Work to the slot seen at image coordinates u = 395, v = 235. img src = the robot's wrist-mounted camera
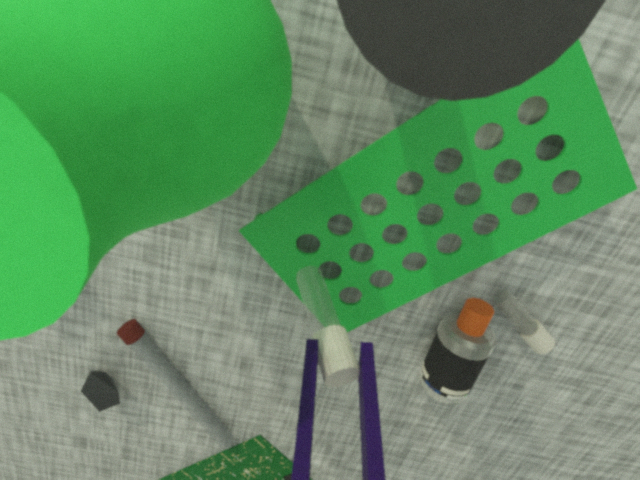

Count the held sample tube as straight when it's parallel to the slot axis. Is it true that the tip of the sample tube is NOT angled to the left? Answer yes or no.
no
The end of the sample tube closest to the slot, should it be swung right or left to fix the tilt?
It should be swung right.
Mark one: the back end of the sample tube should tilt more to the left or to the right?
left
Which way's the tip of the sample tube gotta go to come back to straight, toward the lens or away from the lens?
Away
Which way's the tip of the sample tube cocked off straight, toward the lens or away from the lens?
Toward
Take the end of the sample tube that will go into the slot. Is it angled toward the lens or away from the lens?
Toward the lens
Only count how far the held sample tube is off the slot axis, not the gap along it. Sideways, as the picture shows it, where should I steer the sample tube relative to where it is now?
Further right
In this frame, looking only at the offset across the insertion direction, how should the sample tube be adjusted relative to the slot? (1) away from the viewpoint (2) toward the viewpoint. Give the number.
1
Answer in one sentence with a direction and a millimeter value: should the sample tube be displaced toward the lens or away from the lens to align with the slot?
It should be displaced 4 mm away from the lens.
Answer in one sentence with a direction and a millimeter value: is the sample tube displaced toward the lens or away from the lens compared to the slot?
It is displaced 4 mm toward the lens.
